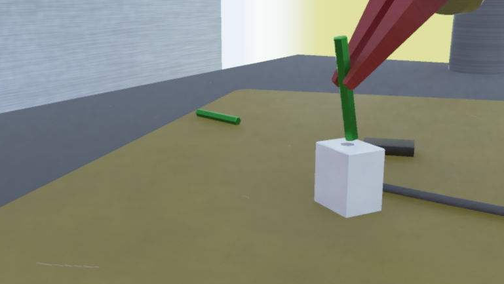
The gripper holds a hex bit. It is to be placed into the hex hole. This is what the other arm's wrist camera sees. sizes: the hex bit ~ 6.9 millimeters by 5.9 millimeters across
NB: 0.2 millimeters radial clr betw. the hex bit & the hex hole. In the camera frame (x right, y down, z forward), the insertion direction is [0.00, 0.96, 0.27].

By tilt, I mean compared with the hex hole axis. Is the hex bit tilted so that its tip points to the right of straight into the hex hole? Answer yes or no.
yes

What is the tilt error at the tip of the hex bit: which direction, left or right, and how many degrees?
Right, 8°

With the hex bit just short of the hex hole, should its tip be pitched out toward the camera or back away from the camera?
Out toward the camera

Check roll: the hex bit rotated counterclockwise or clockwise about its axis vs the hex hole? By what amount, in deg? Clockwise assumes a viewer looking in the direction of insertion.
Unclear from this view: somewhere between 12° clockwise and 21° counterclockwise. A closer look or another angle would help.
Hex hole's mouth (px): (347, 144)
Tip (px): (351, 139)
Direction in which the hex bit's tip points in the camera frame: [0.17, 0.93, 0.34]
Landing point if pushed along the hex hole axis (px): (351, 143)
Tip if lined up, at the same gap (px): (347, 139)
